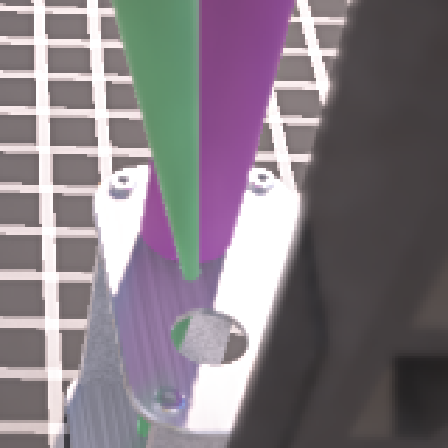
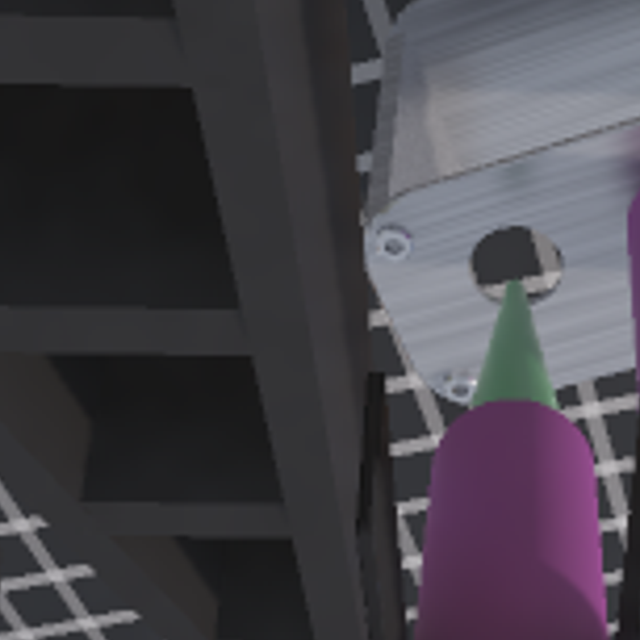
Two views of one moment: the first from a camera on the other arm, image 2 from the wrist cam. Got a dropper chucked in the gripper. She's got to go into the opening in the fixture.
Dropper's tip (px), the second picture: (515, 288)
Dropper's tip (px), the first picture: (191, 275)
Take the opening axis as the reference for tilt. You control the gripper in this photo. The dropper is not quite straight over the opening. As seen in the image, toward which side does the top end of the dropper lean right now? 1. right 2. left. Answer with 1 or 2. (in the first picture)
2
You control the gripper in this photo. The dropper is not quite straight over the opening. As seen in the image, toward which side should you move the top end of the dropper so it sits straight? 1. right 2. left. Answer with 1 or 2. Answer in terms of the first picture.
1
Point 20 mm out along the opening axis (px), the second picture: (515, 363)
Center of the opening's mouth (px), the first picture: (210, 336)
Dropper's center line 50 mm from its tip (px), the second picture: (513, 465)
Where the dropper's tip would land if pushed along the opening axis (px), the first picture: (179, 330)
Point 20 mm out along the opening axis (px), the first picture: (235, 239)
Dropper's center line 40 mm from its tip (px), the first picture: (159, 30)
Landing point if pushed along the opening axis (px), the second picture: (515, 234)
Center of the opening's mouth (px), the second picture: (516, 268)
